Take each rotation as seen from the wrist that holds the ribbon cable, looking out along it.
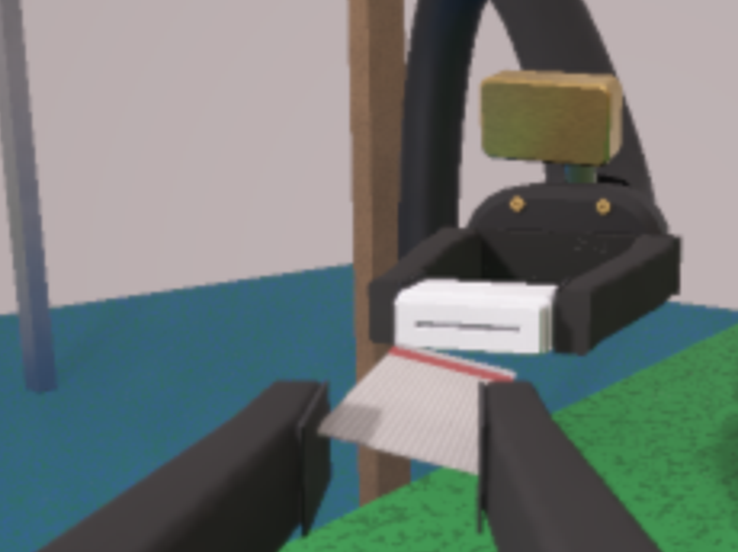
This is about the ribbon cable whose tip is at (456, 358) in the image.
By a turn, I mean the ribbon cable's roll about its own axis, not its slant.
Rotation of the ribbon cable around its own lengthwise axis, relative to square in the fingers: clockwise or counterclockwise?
Clockwise

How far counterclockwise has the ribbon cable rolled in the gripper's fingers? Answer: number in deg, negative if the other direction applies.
-13
